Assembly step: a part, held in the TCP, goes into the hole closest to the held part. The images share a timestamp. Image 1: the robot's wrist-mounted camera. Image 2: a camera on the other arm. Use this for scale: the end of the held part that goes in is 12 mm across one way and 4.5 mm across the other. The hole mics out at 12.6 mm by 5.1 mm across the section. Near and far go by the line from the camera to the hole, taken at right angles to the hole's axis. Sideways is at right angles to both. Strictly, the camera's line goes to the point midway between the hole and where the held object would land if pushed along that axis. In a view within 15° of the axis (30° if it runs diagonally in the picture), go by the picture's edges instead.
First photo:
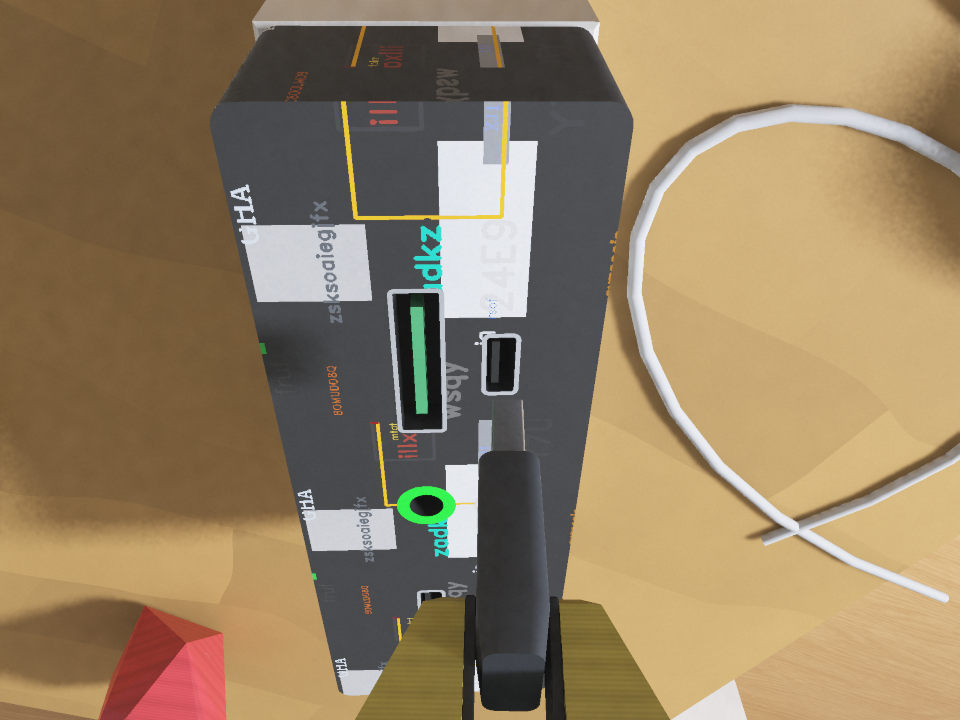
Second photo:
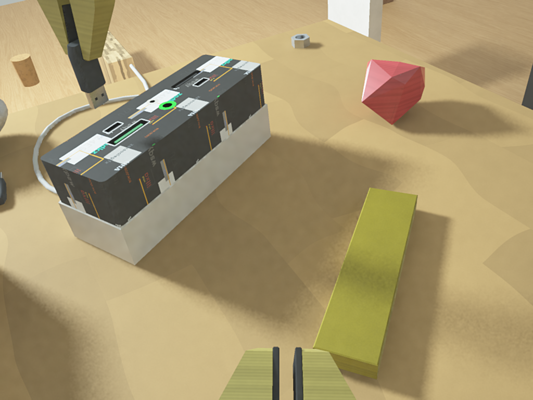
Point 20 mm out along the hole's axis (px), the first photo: (508, 448)
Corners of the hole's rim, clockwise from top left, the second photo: (103, 131), (117, 122), (122, 123), (108, 132)
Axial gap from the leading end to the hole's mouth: 1.94 cm
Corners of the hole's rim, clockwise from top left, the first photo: (487, 337), (516, 337), (513, 391), (485, 391)
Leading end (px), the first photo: (506, 427)
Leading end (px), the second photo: (99, 104)
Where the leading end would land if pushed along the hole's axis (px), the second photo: (109, 130)
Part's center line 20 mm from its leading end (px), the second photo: (89, 75)
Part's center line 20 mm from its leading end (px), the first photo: (508, 531)
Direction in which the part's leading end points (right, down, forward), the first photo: [0.01, -0.62, 0.79]
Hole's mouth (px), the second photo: (113, 127)
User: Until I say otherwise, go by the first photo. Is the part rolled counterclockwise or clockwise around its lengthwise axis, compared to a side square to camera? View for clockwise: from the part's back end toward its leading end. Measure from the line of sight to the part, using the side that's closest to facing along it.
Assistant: Clockwise
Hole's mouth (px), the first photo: (500, 365)
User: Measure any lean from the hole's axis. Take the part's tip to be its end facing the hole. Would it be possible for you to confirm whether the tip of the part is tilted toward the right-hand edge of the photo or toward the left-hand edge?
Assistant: It is tilted toward the right-hand edge.
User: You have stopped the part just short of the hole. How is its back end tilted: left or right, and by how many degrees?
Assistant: Left, 2.7°
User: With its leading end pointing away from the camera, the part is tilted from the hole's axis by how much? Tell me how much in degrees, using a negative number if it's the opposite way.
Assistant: 2.1
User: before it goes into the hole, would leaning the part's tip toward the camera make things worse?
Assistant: no
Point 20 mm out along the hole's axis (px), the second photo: (103, 100)
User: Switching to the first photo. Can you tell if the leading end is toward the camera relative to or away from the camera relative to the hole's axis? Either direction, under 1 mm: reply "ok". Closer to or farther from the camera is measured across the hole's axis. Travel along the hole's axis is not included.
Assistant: Toward
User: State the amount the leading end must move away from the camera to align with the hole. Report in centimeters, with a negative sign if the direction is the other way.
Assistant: 0.40
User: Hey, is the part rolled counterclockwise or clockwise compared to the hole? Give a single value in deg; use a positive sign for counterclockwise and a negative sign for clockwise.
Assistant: 0.0
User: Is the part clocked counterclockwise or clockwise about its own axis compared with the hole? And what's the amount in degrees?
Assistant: 0.0°
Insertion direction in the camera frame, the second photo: [0.10, 0.77, 0.63]
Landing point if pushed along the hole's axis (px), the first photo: (499, 348)
